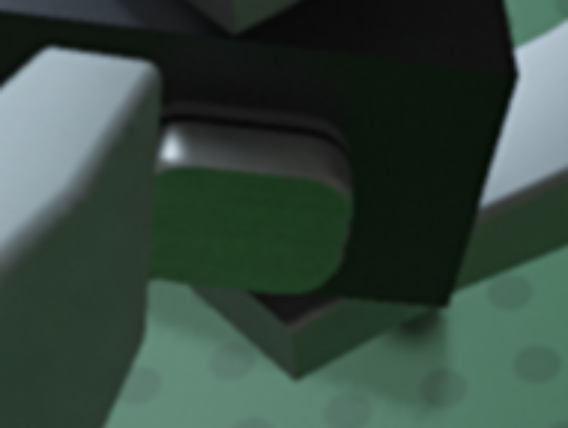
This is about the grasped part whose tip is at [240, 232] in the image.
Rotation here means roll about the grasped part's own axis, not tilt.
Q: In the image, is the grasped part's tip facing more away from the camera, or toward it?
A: Toward
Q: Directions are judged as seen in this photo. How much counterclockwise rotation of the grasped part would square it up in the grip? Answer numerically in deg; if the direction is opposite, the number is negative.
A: 16
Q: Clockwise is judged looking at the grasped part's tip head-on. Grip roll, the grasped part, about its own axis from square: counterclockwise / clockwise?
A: Clockwise
